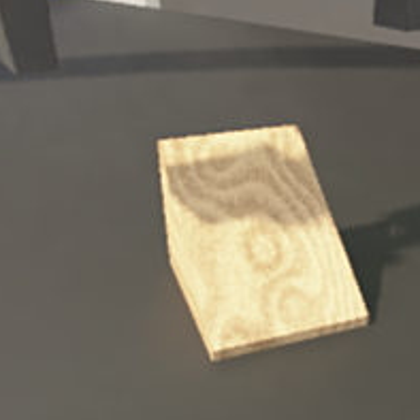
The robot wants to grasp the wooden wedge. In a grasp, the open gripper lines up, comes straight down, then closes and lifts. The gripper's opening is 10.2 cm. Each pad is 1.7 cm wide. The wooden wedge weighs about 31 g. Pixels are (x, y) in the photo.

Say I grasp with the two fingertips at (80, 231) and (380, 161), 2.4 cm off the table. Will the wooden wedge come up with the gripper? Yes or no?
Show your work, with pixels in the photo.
Way in: clear.
The fingers overlap it by 1.6 cm from their tips.
Width at the pads: 4.5 cm
Once gripped, the pads press on it about 5° from head-on.
Weight: about 31 g
Center of mass: (251, 237), 1.2 cm horizontally from the middle of where it's gripped
The pads can hold that.
Answer: Yes
